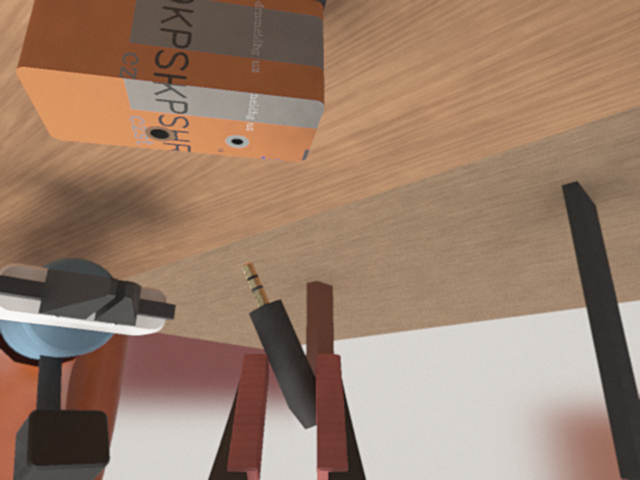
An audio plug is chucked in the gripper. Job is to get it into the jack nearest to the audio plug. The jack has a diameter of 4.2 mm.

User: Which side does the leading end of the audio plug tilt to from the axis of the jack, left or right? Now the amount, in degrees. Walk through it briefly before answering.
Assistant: Leading end at (246, 264)
50 mm back along its center line: (315, 423)
If it were straight, that would be at (238, 443)
The difference has a component of 77.9 px right
At about 3.63 px/mm, that's 77.9 / 3.63 = 21.5 mm
Its tail end leans asin(21.5 / 50) = 25° that way, so its leading end points left
=> 25° left
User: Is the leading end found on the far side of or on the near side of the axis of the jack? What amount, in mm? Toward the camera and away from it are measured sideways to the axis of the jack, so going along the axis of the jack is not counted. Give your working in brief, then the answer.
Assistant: Leading end at (246, 264), jack at (237, 141)
Gap along the axis ≈ 43.4 mm
Pushed straight in, it lands at (252, 139)
Its miss has a component of 2.8 px to the near side
Scale that way ≈ 1.59 px/mm
Offset = 2.8 / 1.59 = 1.8 mm
=> 1.8 mm to the near side
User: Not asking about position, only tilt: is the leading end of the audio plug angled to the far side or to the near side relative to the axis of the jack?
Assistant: Near side
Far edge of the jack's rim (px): (237, 144)
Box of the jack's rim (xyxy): [231, 138, 243, 144]
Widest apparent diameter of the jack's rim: 12 px
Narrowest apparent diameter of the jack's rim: 7 px
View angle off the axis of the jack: 59°
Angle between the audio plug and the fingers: 49°
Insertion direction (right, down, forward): [0.00, -0.93, 0.36]
